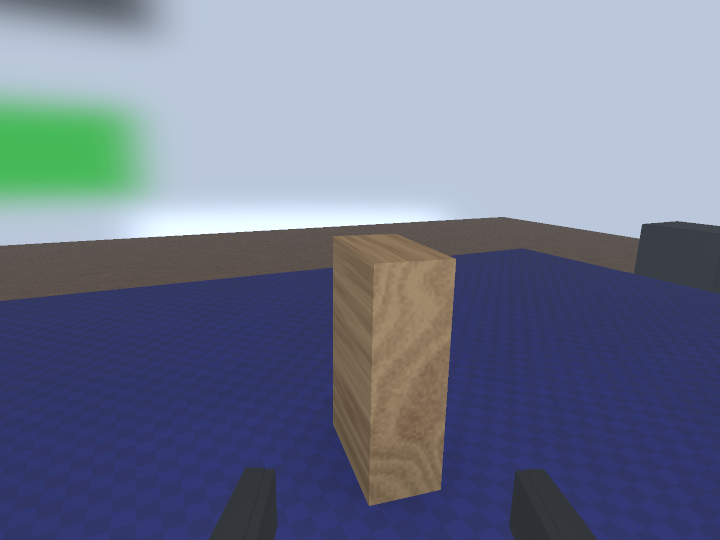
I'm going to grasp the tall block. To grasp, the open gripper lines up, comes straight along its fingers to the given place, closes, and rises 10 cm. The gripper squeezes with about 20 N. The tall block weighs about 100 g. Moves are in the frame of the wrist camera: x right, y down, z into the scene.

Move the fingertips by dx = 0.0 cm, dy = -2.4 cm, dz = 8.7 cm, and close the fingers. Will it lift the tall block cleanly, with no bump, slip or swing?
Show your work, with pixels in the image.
Open fingertips: (313, 339) and (442, 341)
Their height above the table: 5.4 cm
Way in: clear.
The fingers overlap it by 3.5 cm from their tips.
Width at the pads: 3.1 cm
Once gripped, the pads press on it head-on.
Weight: about 100 g
Center of mass: (383, 356)
The pads can hold that.
Answer: Yes.

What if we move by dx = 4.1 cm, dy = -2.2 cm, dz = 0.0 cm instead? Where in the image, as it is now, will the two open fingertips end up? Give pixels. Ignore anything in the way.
(451, 403) and (685, 404)

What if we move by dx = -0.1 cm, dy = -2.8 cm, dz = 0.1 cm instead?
(272, 378) and (504, 380)

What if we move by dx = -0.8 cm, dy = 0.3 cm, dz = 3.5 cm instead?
(272, 448) and (448, 449)

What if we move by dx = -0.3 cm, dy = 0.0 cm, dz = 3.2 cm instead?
(287, 444) and (468, 445)

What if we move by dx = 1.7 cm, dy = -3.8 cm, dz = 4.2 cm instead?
(350, 318) and (517, 320)

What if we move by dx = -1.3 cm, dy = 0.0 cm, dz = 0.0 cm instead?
(220, 496) and (455, 498)

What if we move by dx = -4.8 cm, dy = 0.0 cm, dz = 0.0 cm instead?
(75, 496) and (311, 498)

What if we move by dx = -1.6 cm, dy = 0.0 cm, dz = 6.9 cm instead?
(269, 406) and (411, 407)
